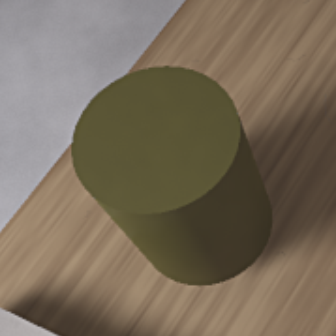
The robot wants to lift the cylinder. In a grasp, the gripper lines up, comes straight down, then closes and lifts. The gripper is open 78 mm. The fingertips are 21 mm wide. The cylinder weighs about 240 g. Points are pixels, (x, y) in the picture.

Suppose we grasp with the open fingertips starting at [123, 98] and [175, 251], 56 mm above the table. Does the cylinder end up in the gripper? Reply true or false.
true
